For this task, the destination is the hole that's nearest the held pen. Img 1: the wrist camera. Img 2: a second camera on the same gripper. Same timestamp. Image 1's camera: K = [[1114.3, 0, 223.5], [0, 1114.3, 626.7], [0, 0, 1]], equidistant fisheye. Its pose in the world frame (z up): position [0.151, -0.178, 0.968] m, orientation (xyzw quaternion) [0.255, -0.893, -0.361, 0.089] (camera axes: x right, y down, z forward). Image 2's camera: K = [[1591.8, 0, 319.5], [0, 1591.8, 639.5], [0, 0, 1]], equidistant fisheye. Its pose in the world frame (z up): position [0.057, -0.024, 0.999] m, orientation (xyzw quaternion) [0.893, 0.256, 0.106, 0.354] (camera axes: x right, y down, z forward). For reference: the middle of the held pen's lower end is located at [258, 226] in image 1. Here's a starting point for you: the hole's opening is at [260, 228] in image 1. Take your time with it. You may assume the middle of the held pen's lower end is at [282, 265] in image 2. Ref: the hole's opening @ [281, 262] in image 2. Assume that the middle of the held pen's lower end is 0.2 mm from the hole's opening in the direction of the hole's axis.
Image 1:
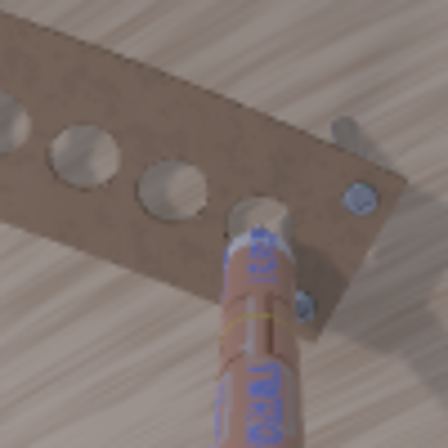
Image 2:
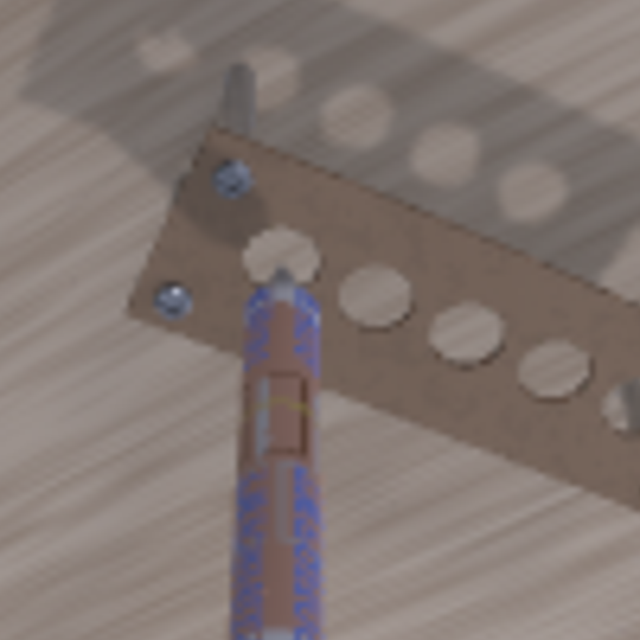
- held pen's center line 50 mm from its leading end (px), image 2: [278, 487]
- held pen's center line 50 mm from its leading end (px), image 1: [259, 391]

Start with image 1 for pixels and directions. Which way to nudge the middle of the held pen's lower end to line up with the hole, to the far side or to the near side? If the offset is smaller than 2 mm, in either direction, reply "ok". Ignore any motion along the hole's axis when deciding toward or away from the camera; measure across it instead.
ok
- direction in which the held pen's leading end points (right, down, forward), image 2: [-0.01, -0.69, 0.72]
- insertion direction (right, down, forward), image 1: [0.02, -0.69, 0.72]
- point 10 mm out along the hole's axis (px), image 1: [260, 254]
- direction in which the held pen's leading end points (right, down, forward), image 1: [0.02, -0.69, 0.73]
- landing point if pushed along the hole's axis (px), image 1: [258, 226]
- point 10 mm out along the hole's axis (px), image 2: [280, 299]
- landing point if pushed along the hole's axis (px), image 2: [282, 265]
